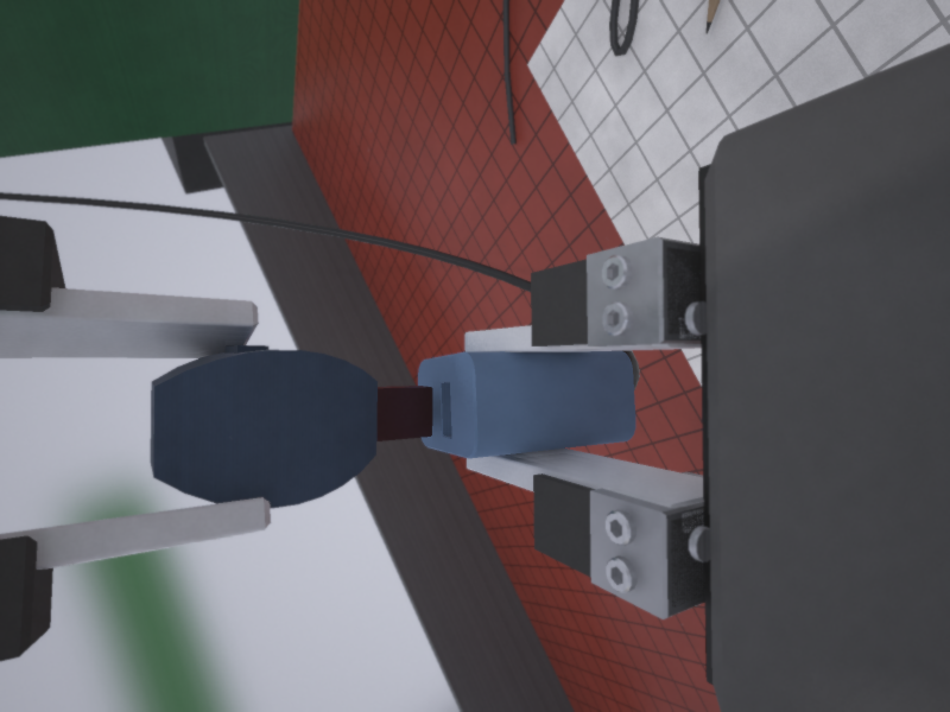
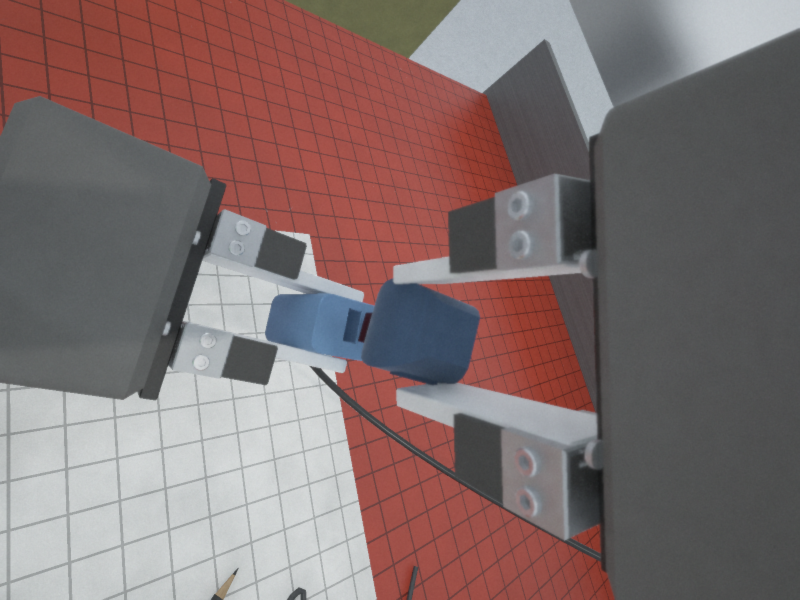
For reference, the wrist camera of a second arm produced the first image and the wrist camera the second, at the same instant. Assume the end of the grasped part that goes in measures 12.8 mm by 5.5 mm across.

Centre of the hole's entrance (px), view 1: (445, 409)
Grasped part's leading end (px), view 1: (427, 410)
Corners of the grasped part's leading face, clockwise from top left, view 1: (423, 386), (433, 388), (432, 435), (422, 432)
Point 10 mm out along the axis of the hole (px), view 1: (407, 412)
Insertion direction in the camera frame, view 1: [0.91, -0.01, 0.42]
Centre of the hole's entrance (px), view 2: (352, 326)
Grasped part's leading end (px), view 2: (367, 328)
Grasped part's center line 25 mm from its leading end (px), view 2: (396, 331)
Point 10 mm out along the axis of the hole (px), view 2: (366, 327)
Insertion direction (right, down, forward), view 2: [-0.65, -0.01, 0.76]
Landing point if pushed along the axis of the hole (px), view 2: (363, 328)
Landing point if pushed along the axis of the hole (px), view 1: (437, 409)
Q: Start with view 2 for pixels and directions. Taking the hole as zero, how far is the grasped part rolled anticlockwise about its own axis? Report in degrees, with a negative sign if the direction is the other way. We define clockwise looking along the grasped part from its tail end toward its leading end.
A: -4.8
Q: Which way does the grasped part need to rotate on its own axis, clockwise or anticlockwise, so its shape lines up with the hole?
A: Anticlockwise
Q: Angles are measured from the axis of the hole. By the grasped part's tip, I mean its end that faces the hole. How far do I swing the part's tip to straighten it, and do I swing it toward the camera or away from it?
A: 9.5°, toward the camera
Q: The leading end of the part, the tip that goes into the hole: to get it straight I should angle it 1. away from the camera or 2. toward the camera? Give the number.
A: 2
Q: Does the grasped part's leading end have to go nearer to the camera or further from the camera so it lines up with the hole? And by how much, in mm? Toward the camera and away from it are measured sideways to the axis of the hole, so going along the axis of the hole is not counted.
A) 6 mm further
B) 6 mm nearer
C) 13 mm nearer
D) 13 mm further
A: B
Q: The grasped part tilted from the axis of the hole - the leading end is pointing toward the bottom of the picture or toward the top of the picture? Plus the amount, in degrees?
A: 0.3° down
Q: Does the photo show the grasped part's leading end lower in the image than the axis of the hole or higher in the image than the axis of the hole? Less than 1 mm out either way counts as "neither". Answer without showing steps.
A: neither
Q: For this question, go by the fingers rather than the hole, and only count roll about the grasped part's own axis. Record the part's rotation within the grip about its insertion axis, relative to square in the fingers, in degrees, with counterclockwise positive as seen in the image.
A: -19.1°
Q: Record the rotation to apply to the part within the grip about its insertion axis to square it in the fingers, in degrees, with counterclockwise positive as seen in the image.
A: +19.1°
